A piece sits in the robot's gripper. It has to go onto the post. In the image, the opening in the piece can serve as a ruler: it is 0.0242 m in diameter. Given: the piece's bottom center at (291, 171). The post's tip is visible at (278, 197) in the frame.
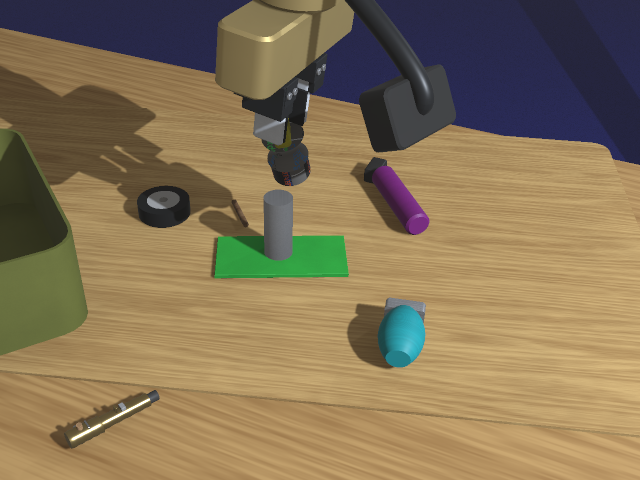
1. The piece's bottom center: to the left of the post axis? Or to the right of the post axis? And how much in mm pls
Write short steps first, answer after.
Bottom at (291, 171), post at (278, 197)
Gap along the axis ≈ 8.4 mm
Pushed straight on, it lands at (291, 180)
Its miss has a component of 13.5 px to the right
Scale that way ≈ 1.26 px/mm
Offset = 13.5 / 1.26 = 10.7 mm
Answer: 10.7 mm right

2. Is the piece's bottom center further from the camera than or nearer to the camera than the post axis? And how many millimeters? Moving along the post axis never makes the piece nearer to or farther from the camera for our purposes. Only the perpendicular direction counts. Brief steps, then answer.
Bottom at (291, 171), post at (278, 197)
Gap along the axis ≈ 8.4 mm
Pushed straight on, it lands at (291, 180)
Its miss has a component of 17.2 px further from the camera
Scale that way ≈ 0.69 px/mm
Offset = 17.2 / 0.69 = 24.9 mm
Answer: 24.9 mm further

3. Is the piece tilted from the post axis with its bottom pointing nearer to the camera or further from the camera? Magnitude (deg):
18° further

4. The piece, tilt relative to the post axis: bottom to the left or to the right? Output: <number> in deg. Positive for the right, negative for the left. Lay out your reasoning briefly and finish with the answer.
Bottom at (291, 171)
30 mm back along its center line: (285, 146)
If it were straight, that would be at (292, 138)
The difference has a component of 6.7 px to the left
At about 1.29 px/mm, that's 6.7 / 1.29 = 5.2 mm
Its back end leans asin(5.2 / 30) = 10° that way, so its bottom points to the right
Answer: 10
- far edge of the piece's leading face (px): (290, 157)
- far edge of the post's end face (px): (278, 189)
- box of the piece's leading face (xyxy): [273, 157, 310, 186]
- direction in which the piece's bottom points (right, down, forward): [0.14, 0.56, 0.82]
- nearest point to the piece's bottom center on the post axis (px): (278, 188)
